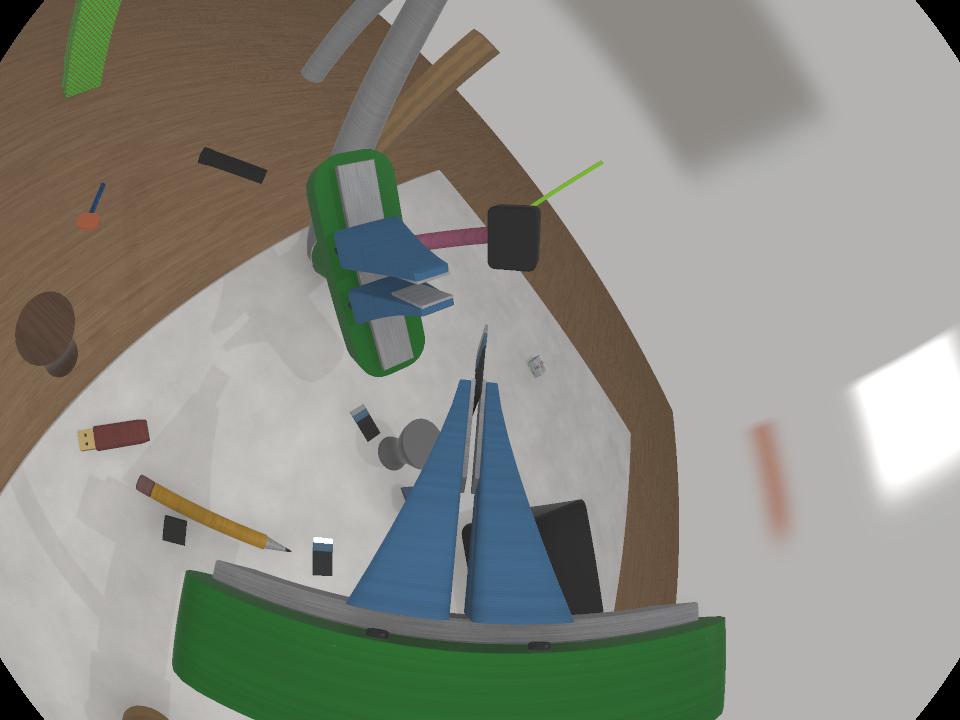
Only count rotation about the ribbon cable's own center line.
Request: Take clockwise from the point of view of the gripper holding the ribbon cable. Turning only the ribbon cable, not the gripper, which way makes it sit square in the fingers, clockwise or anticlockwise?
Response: anticlockwise

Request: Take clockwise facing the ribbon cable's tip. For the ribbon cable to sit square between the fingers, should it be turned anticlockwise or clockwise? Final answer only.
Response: clockwise

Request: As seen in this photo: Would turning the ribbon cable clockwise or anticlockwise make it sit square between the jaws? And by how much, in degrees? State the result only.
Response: 6° anticlockwise
